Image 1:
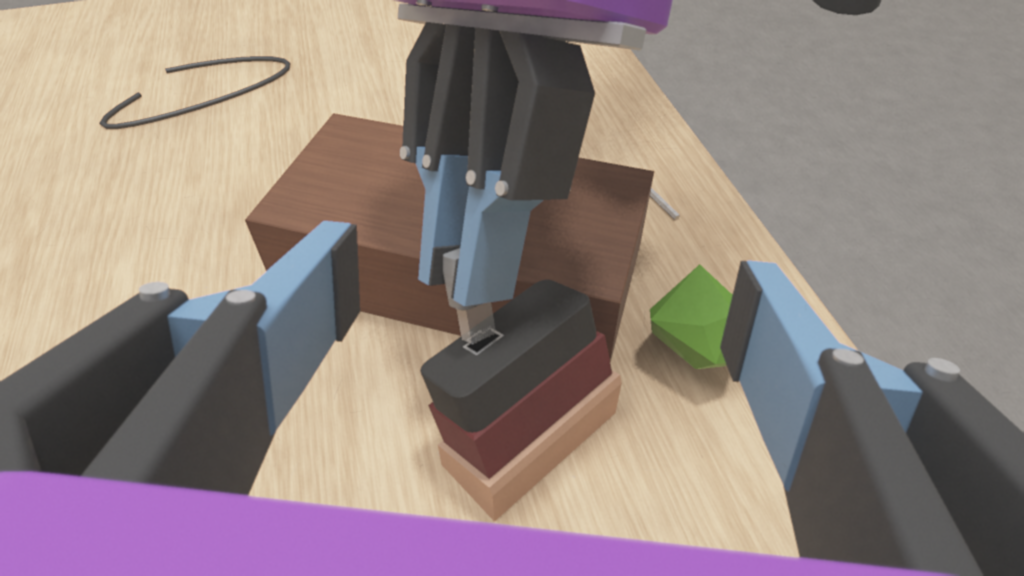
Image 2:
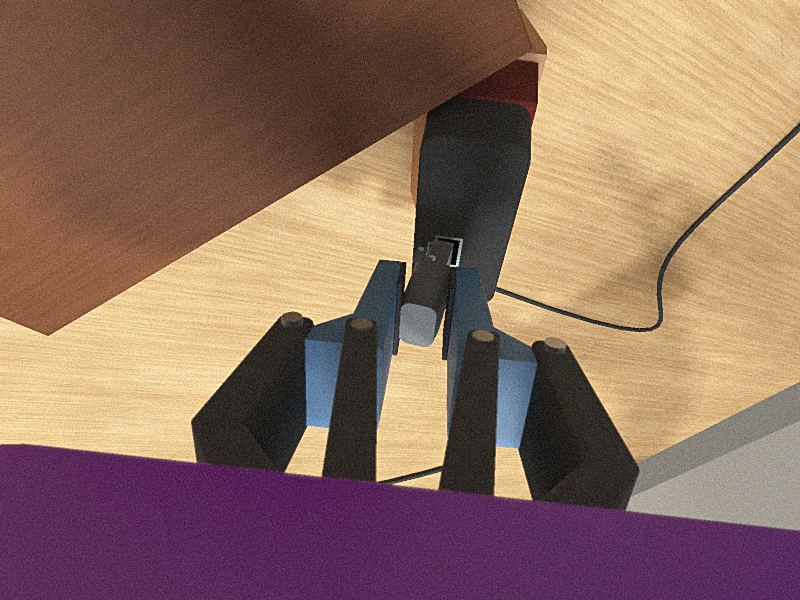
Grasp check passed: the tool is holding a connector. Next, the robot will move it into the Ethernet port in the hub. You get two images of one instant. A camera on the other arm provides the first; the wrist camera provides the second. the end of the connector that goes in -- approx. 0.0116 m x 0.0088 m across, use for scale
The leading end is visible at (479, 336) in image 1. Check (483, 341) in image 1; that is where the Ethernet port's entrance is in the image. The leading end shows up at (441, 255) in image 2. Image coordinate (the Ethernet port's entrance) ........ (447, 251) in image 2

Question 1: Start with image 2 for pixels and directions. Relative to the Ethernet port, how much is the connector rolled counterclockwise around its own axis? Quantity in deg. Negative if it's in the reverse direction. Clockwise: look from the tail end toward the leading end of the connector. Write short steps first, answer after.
Across its leading end, its midline runs from (428, 252) to (454, 258)
Matched to the Ethernet port, that would run from (428, 252) to (454, 258)
So it's rolled about 0°
Final answer: 0

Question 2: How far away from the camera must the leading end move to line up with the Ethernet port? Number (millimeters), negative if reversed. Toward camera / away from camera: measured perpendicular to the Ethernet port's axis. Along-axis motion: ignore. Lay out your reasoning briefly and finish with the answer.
Image 2: leading end at (441, 255), Ethernet port at (447, 251)
Image 1: leading end at (479, 336), Ethernet port at (483, 341)
Let g be the gap along the axis, d the offset away from image 2's camera, and s the offset to the right in image 2
s ≈ -1.6 mm
In image 2 it looks 1.4 mm out along the axis: 0.74 g + 0.68 d = 1.4
In image 1 it looks 2.1 mm out along the axis: 0.8 g - 0.27 d - 0.53 s = 2.1
Solving: g = 1.7 mm, d = 0.3 mm
Final answer: -0.3

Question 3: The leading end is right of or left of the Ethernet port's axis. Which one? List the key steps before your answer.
Leading end at (441, 255), Ethernet port at (447, 251)
Gap along the axis ≈ 1.7 mm
Pushed straight in, it lands at (442, 251)
Its miss has a component of 5.0 px left
Scale that way ≈ 3.05 px/mm
Offset = 5.0 / 3.05 = 1.6 mm
Final answer: left

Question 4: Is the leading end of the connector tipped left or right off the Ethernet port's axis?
right

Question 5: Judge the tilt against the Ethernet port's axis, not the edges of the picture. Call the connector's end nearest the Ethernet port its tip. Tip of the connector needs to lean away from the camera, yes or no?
No

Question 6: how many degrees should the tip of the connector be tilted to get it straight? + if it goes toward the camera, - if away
+13°

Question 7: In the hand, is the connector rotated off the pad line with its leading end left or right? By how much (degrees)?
9 degrees right
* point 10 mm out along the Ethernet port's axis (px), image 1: (476, 321)
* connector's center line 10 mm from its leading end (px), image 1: (475, 313)
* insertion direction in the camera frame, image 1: [0.24, 0.81, 0.54]
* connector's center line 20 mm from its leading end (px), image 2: (428, 292)
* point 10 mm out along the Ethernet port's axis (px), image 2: (443, 274)
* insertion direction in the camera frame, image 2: [0.16, -0.79, 0.60]
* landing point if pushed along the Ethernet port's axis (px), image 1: (480, 340)

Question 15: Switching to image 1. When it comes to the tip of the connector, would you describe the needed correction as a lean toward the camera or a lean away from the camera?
Away

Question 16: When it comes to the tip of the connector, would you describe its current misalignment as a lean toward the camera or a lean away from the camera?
Toward
